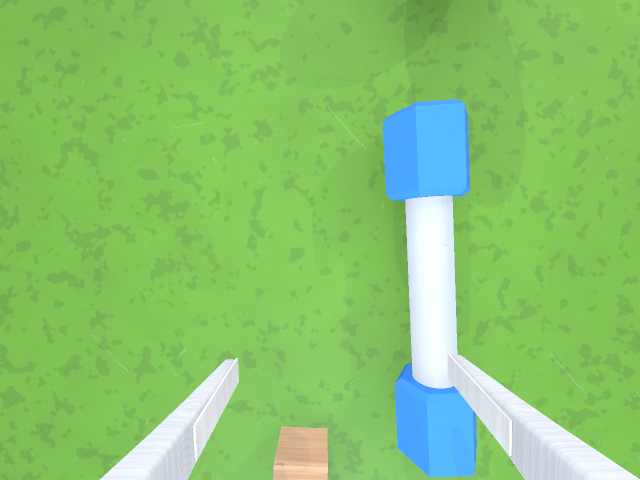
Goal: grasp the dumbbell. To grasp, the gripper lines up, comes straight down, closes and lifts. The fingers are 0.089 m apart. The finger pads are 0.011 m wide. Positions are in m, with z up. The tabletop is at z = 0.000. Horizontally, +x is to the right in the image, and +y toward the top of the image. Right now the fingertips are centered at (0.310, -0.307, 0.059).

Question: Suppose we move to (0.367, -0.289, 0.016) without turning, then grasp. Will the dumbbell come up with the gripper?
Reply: Yes.

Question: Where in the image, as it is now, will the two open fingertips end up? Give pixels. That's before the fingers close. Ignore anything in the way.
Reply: (360, 299) and (518, 296)
